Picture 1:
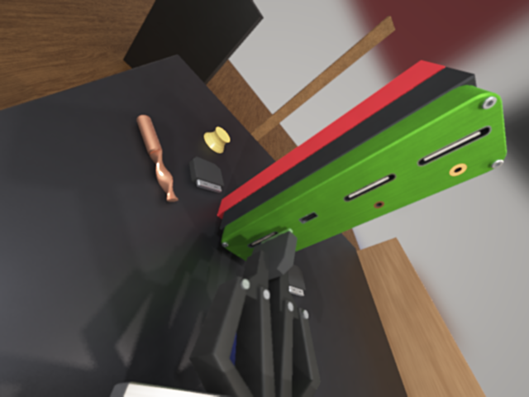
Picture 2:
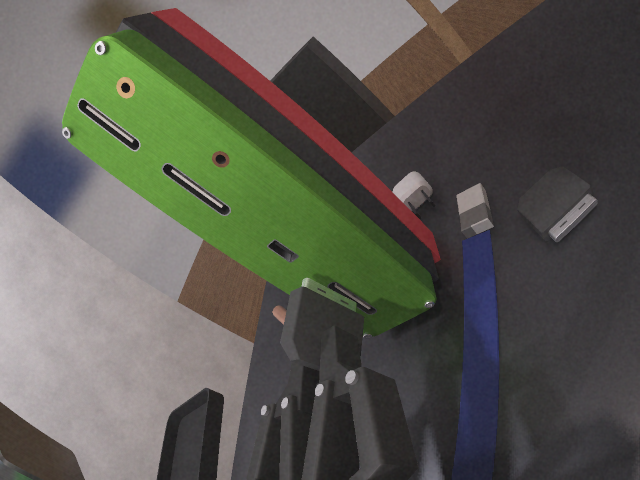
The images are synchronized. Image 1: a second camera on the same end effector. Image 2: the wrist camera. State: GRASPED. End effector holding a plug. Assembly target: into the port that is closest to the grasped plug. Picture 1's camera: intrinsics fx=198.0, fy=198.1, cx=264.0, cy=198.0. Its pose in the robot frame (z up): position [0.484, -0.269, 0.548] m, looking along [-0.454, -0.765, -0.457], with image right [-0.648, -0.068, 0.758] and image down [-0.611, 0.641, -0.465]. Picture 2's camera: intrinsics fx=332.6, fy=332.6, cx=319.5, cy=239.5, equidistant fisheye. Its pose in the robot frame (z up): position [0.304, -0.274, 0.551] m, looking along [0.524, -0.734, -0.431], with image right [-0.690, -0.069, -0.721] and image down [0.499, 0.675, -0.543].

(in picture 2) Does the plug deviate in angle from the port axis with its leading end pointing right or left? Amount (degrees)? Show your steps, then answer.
Leading end at (330,292)
10 mm back along its center line: (328,312)
If it were straight, that would be at (330,309)
The difference has a component of 2.4 px left
At about 2.3 px/mm, that's 2.4 / 2.3 = 1.0 mm
Its tail end leans asin(1.0 / 10) = 6° that way, so its leading end points right
=> Right, 6°
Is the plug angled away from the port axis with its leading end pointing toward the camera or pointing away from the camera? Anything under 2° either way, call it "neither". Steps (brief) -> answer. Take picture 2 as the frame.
If it were straight, the plug would be seen about 50° from end-on
It's seen about 62° from end-on
Its tail end leans 62 - 50 = 12° away from the camera, so its leading end points toward the camera
=> Toward
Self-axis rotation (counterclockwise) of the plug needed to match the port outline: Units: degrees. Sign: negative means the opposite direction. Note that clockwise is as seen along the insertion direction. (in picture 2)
-3
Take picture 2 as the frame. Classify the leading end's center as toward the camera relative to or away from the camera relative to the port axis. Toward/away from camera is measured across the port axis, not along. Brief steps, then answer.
Picture 2: leading end at (330,292), port at (353,299)
Picture 1: leading end at (276,237), port at (262,240)
Let g be the gap along the axis, d the offset away from picture 2's camera, and s the offset to the right in picture 2
s ≈ -10.5 mm
In picture 2 it looks -3.6 mm out along the axis: 0.78 g + 0.62 d + 0.03 s = -3.6
In picture 1 it looks 10.3 mm across the axis (right is positive): -1.0 d = 10.3
Solving: g = 4.0 mm, d = -10.3 mm
=> Toward
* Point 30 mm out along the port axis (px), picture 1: (260,274)
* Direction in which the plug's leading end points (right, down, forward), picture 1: [0.24, -0.55, 0.80]
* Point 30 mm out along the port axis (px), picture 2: (354,353)
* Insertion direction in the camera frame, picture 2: [0.05, -0.66, 0.75]
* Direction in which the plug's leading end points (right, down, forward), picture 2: [0.14, -0.79, 0.59]
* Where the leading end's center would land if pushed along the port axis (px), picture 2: (331,285)
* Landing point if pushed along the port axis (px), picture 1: (276,232)
